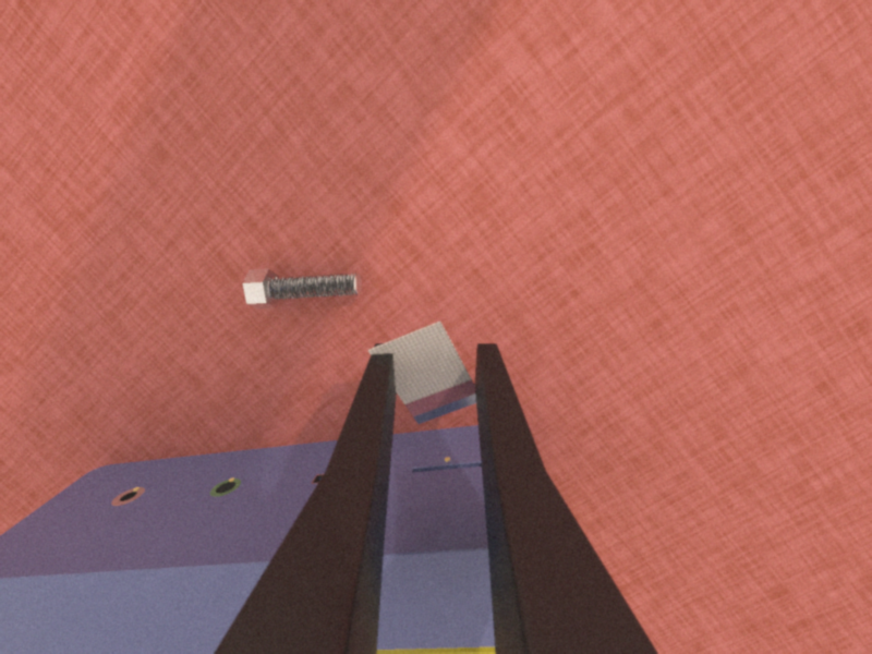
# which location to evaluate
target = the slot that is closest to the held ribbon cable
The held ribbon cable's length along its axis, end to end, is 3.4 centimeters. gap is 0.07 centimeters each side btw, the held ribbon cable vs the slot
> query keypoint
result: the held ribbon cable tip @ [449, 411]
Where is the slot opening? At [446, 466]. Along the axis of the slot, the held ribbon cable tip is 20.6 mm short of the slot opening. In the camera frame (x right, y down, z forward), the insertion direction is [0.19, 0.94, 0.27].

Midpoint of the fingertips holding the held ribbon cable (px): [436, 363]
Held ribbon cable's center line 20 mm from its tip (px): [424, 369]
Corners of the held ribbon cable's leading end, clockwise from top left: [418, 421], [482, 398], [482, 400], [418, 424]
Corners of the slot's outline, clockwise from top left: [412, 468], [481, 461], [480, 465], [411, 472]
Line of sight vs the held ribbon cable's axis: 45 deg
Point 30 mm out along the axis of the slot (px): [428, 384]
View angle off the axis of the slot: 59 deg
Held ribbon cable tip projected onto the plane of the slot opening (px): [461, 468]
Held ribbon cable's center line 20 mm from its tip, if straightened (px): [438, 352]

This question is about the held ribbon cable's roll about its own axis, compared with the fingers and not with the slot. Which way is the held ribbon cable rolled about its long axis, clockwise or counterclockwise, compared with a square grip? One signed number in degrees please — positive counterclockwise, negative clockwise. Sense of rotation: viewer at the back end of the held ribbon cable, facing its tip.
6

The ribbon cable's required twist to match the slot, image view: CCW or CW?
CW

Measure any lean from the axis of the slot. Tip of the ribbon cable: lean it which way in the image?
Left

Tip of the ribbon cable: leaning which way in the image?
Right

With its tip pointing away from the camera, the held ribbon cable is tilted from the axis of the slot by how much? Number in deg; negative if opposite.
21

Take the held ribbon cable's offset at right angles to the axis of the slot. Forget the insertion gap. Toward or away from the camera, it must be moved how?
Away from the camera
